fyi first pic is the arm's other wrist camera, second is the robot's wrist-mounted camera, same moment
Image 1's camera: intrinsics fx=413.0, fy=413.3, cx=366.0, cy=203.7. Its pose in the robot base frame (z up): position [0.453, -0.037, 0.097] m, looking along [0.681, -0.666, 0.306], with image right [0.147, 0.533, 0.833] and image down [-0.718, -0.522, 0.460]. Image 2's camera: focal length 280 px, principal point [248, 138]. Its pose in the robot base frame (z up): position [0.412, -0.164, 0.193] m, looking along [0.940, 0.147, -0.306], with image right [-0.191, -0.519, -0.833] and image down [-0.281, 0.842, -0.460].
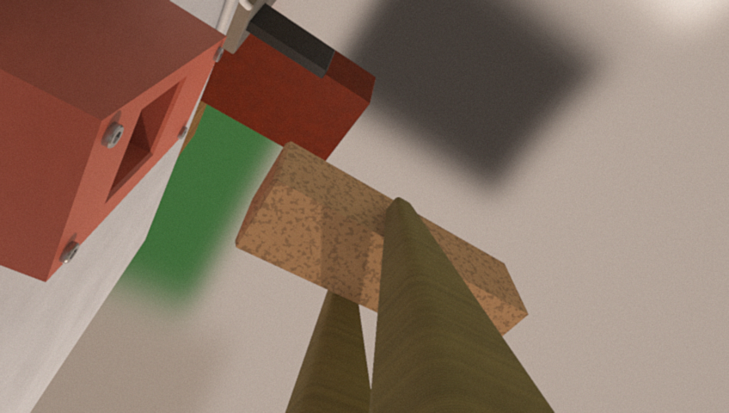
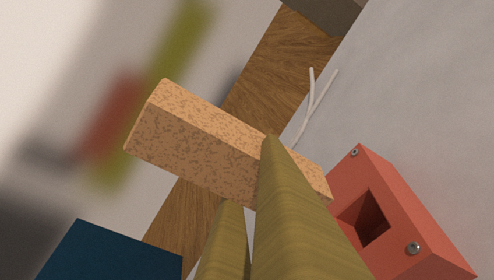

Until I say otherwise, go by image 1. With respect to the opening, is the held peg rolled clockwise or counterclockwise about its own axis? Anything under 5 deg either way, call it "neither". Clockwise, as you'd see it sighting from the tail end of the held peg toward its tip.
neither
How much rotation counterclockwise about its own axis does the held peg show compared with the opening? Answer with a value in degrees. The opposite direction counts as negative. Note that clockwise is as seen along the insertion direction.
0.0
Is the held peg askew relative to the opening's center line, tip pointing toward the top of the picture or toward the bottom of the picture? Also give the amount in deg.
0.1 deg up
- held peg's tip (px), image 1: [261, 190]
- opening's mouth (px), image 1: [148, 136]
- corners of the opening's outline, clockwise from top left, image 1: [142, 111], [185, 79], [152, 154], [107, 199]
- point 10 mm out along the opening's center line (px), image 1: [183, 154]
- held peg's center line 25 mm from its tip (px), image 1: [333, 227]
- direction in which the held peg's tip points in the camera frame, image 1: [-0.83, -0.46, -0.31]
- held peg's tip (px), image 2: [311, 198]
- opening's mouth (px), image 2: [358, 221]
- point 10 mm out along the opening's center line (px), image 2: [345, 214]
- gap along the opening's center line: 33.2 mm
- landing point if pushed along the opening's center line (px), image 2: [357, 222]
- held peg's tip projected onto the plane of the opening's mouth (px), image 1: [149, 132]
